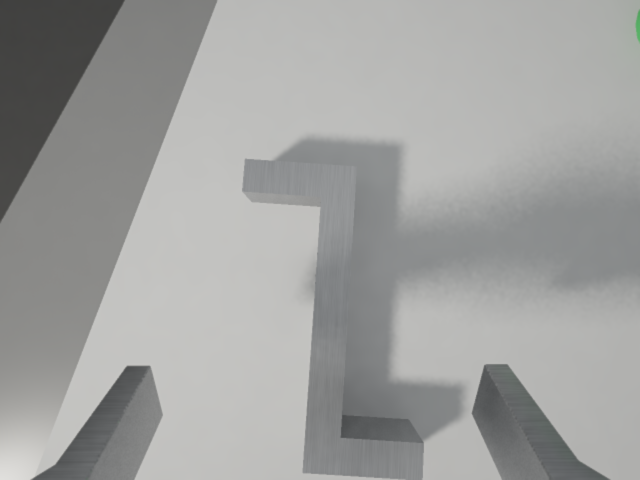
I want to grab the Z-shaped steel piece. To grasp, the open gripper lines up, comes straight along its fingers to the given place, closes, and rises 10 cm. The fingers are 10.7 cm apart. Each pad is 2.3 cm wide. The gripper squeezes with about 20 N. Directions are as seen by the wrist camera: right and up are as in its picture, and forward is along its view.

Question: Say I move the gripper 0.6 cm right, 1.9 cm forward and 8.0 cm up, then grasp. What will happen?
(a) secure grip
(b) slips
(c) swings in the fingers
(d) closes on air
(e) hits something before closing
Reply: d

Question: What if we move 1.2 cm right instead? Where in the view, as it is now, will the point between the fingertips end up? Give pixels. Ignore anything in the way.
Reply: [353, 391]

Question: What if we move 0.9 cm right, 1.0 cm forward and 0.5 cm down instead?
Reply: [342, 392]

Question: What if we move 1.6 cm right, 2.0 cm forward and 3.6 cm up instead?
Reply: [358, 276]

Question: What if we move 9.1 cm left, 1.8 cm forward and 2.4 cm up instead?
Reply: [82, 308]

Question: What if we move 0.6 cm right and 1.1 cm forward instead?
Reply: [335, 378]

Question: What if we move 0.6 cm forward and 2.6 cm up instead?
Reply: [318, 308]
